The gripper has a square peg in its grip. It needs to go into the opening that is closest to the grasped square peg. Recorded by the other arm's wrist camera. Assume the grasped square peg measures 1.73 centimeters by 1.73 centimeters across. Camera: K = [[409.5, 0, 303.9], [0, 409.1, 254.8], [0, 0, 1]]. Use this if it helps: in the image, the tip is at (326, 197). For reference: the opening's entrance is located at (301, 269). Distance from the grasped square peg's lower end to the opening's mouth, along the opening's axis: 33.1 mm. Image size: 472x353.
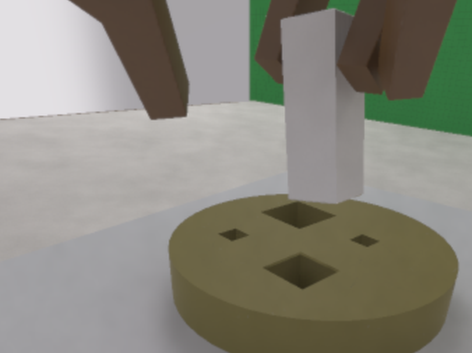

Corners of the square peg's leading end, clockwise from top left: (290, 199), (318, 191), (361, 195), (335, 204)
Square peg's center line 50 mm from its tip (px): (323, 20)
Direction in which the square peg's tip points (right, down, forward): [0.03, 0.95, 0.31]
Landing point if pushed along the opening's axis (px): (318, 286)
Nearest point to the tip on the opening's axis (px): (307, 184)
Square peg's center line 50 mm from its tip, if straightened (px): (343, 16)
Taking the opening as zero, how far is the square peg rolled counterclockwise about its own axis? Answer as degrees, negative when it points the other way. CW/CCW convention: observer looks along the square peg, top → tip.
9
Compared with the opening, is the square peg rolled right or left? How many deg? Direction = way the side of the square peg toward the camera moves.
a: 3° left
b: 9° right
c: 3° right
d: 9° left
b
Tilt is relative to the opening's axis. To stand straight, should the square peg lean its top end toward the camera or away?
toward
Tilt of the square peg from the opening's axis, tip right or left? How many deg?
Right, 6°
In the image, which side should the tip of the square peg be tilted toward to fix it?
Left
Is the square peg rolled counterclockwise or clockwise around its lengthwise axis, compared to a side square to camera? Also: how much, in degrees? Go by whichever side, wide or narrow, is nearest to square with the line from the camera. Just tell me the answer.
Clockwise, 32°
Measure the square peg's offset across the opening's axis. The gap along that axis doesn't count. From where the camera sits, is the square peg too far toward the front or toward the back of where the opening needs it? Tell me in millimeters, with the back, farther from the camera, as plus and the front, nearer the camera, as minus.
-11.9 mm
